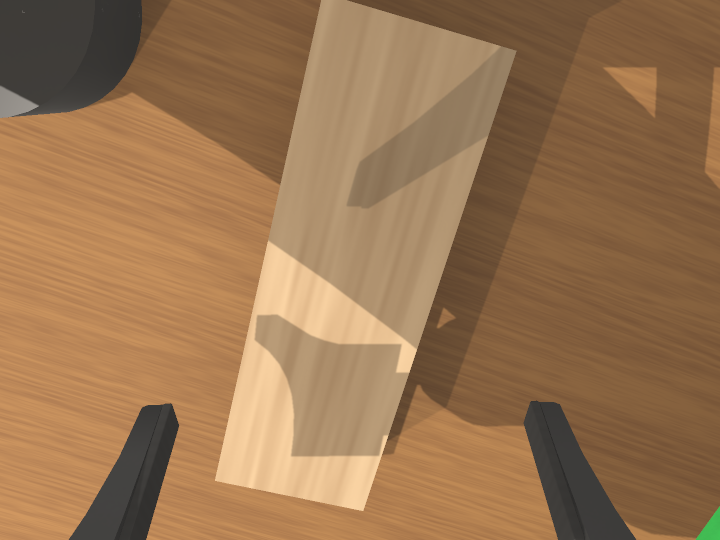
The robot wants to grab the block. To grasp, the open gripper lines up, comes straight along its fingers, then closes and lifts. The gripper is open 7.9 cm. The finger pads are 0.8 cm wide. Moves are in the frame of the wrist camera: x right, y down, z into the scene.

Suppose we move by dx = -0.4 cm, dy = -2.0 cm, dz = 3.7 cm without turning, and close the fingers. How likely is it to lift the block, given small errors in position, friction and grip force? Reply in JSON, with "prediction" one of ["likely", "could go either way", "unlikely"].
{"prediction": "could go either way"}

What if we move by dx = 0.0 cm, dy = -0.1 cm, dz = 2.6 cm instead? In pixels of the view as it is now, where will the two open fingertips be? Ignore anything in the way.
(209, 383) and (496, 381)

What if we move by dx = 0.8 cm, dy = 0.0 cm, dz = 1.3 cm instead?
(223, 400) and (540, 397)

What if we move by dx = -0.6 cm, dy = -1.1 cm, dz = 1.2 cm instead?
(170, 357) and (488, 355)

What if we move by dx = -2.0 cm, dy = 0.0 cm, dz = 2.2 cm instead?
(130, 391) and (427, 389)
